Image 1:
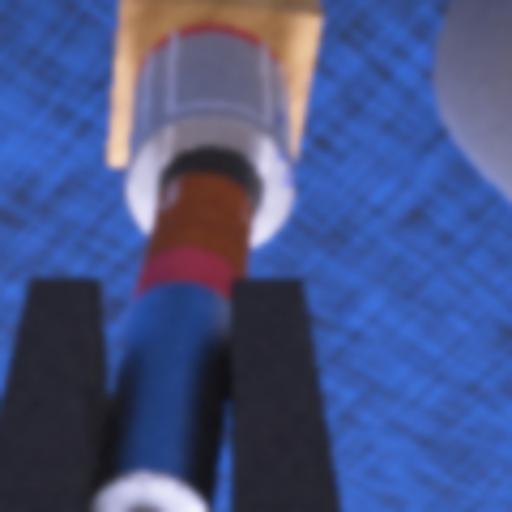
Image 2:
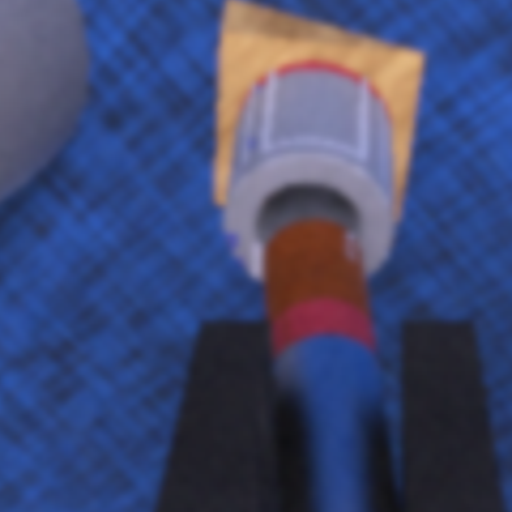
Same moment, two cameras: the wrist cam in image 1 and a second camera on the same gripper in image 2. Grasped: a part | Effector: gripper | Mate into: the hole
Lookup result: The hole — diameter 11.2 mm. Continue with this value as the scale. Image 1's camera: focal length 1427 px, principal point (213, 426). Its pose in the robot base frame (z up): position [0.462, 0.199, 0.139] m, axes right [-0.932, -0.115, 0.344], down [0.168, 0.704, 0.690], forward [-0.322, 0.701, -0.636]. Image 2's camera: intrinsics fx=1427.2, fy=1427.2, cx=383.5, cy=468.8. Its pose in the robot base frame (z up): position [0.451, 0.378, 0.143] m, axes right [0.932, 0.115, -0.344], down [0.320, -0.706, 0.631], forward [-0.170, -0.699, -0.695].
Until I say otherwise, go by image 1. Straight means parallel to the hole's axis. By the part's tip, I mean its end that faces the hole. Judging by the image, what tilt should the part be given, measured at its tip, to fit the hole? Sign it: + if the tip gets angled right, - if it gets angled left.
-6°

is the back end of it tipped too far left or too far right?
left
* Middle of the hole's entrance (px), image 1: (210, 191)
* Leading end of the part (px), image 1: (205, 212)
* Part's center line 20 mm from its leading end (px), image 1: (182, 334)
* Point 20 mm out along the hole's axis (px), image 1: (209, 313)
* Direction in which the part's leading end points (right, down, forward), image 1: [0.10, -0.68, 0.72]
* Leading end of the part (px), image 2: (312, 257)
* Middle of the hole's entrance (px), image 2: (308, 228)
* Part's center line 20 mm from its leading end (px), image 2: (326, 386)
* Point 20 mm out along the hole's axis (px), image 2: (301, 349)
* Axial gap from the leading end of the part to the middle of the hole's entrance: 4.4 mm
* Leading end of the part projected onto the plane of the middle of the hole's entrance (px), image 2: (313, 232)
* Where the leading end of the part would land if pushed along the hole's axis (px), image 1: (205, 187)
